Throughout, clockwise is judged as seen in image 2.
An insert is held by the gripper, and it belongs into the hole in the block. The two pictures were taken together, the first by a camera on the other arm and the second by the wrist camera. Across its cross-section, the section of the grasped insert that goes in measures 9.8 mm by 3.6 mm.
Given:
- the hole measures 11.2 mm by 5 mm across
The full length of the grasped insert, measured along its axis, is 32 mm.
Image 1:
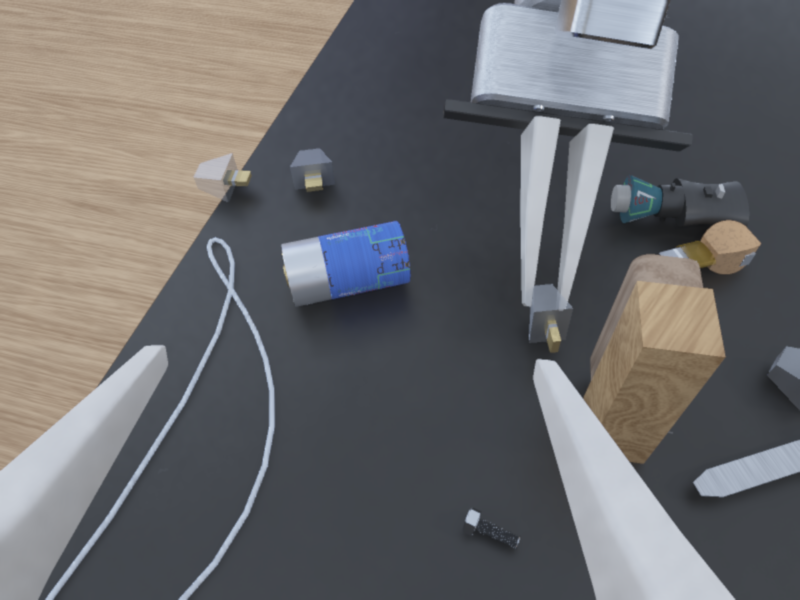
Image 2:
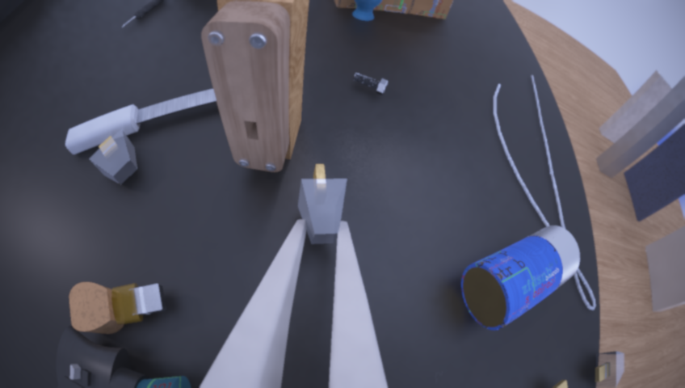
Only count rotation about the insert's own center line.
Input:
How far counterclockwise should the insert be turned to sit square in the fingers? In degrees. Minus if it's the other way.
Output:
10
